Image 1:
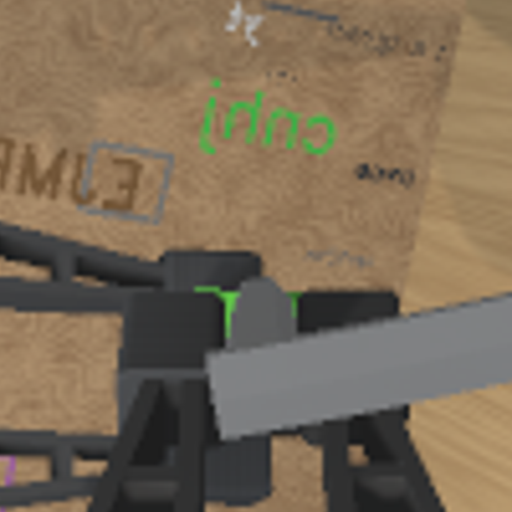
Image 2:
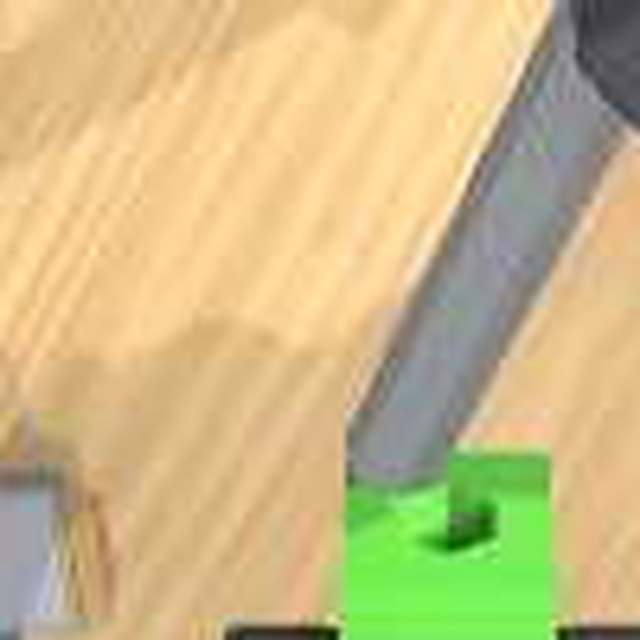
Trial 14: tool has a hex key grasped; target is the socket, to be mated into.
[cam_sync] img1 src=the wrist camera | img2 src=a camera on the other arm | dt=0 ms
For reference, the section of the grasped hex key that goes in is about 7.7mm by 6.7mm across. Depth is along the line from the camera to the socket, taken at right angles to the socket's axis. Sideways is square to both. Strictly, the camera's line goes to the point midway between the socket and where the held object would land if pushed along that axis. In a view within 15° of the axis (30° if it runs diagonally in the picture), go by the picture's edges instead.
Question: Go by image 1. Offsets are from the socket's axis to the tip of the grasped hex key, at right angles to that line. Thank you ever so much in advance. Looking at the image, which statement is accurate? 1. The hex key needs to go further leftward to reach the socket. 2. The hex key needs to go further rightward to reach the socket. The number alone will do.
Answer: 2

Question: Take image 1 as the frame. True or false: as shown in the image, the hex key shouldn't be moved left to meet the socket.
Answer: True

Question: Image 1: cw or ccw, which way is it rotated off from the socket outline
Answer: ccw

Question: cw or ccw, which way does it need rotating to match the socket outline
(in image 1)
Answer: cw
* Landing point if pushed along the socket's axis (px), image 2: x=389, y=523
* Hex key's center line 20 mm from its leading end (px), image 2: x=486, y=273

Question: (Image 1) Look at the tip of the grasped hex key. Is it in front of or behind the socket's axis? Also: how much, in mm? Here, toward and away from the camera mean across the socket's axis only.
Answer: 3.6 mm behind

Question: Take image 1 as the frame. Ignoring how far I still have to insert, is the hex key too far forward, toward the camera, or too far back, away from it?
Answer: It's too far back.
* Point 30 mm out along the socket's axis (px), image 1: x=297, y=281
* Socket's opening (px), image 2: x=448, y=519

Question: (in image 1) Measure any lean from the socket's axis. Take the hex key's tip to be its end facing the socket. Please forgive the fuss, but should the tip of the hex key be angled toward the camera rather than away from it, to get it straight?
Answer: Yes

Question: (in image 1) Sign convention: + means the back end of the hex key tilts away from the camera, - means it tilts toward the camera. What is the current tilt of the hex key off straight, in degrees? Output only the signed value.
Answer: -22.3
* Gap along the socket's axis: 5.8 mm
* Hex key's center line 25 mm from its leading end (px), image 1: x=261, y=320
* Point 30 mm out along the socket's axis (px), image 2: x=448, y=175
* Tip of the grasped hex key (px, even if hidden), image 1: x=261, y=303
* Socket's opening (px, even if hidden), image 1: x=260, y=347
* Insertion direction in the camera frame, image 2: [0.00, 0.91, 0.41]
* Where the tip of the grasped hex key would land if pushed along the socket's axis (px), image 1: x=255, y=315
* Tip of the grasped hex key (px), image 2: x=387, y=463
